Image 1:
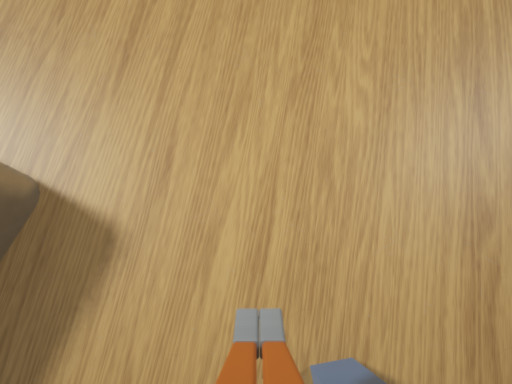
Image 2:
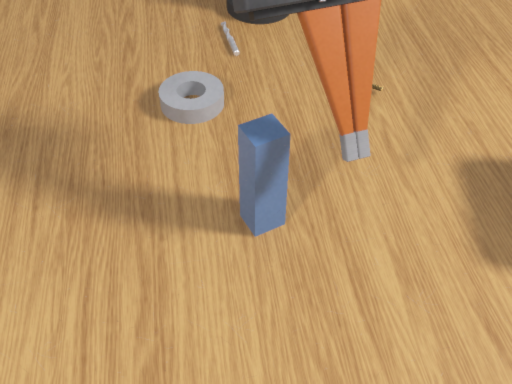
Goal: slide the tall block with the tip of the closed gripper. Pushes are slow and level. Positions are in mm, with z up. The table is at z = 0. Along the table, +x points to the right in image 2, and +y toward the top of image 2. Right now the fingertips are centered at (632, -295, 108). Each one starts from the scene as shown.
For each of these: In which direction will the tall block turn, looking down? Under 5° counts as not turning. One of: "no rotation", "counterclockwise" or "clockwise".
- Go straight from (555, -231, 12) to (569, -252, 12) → clockwise
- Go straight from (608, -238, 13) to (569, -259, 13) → no rotation
